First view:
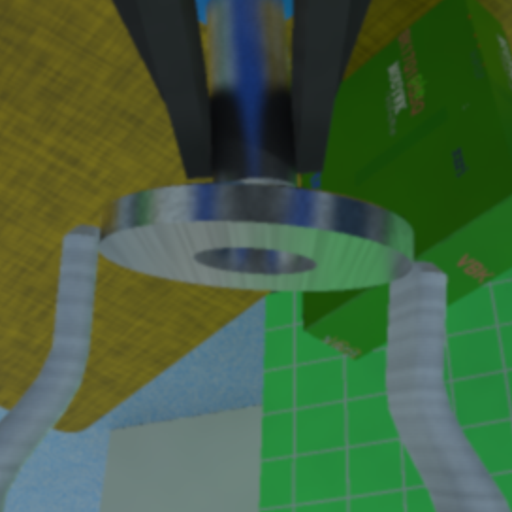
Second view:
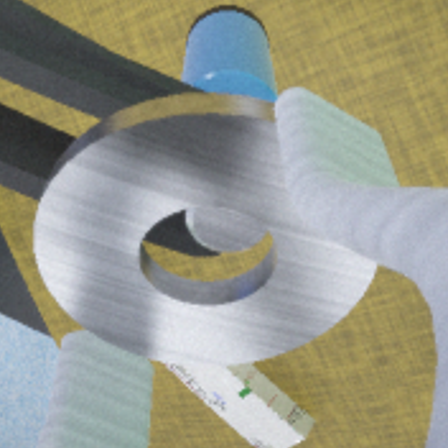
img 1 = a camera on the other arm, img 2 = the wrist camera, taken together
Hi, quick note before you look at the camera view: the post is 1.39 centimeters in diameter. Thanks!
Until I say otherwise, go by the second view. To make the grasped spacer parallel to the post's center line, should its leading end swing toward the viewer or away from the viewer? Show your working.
Leading end at (207, 234)
10 mm back along its center line: (207, 282)
If it were straight, that would be at (206, 275)
The difference has a component of 7.2 px away from the viewer
At about 5.8 px/mm, that's 7.2 / 5.8 = 1.2 mm
Its rear end leans asin(1.2 / 10) = 7° that way, so its leading end points toward the viewer
Final answer: Away
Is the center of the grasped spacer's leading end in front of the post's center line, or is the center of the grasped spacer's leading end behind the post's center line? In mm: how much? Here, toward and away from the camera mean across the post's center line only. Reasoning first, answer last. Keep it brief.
The second view: leading end at (207, 234), post at (231, 220)
The first view: leading end at (257, 228), post at (255, 200)
Let g be the gap along the axis, d the offset away from the second view's camera, and s the offset to the right in the second view
s ≈ -3.4 mm
In the second view it looks 2.0 mm out along the axis: 0.54 g + 0.84 d + 0.02 s = 2.0
In the first view it looks 4.4 mm out along the axis: 0.94 g + 0.13 d + 0.31 s = 4.4
Solving: g = 6.0 mm, d = -1.4 mm
Final answer: In front, 1.4 mm
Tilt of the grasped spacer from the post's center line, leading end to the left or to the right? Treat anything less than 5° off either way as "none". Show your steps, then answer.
Leading end at (207, 234)
10 mm back along its center line: (207, 282)
If it were straight, that would be at (206, 275)
The difference has a component of 1.5 px to the right
At about 7.59 px/mm, that's 1.5 / 7.59 = 0.2 mm
Its rear end leans asin(0.2 / 10) = 1° that way, so its leading end points to the left
Final answer: none
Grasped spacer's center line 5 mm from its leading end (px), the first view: (255, 259)
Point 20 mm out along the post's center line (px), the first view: (261, 321)
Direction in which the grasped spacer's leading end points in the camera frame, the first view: [0.07, -0.99, 0.16]
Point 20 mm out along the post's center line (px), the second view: (232, 301)
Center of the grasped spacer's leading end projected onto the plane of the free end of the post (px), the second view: (208, 213)
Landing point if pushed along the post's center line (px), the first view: (255, 192)
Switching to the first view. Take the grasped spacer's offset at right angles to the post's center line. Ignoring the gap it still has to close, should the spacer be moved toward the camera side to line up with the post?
No
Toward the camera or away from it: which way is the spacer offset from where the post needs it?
Toward
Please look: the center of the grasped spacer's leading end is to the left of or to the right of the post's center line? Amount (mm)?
0.0 mm
